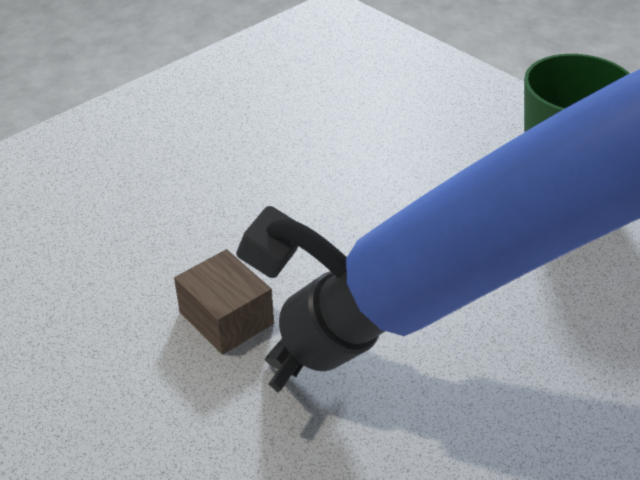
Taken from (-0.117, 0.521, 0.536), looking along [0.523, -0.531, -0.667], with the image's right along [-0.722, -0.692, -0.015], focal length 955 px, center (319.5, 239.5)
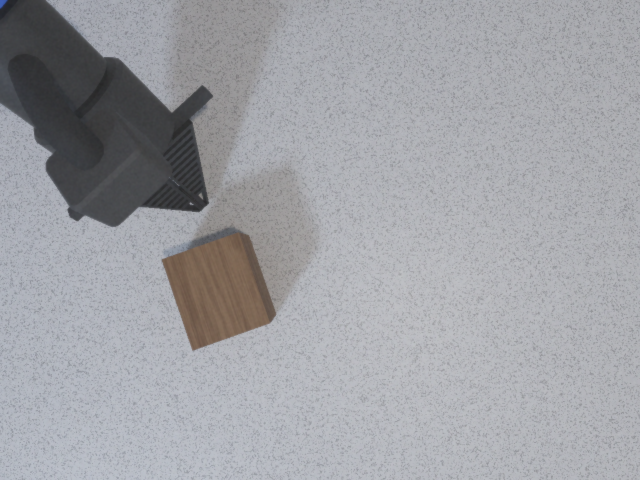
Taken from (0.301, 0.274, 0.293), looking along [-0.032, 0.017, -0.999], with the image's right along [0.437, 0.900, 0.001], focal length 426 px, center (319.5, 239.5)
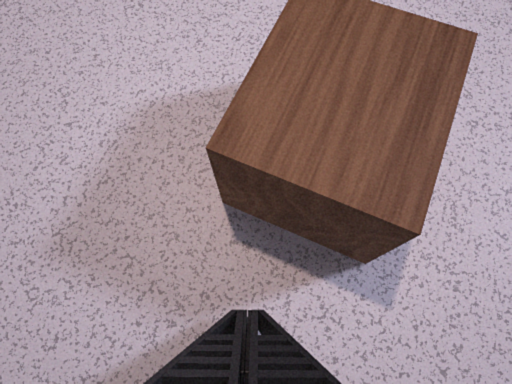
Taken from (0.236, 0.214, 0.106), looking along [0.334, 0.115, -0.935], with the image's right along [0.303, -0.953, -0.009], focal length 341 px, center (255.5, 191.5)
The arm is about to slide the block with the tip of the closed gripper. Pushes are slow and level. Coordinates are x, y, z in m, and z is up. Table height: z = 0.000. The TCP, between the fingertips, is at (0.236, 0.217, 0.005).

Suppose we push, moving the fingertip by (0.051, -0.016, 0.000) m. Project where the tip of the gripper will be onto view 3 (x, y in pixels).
(343, 175)

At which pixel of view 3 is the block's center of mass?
(334, 128)

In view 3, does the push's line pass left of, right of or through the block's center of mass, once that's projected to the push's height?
Right of it

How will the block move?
It slides, and turns counterclockwise by about 20° (seen from above).
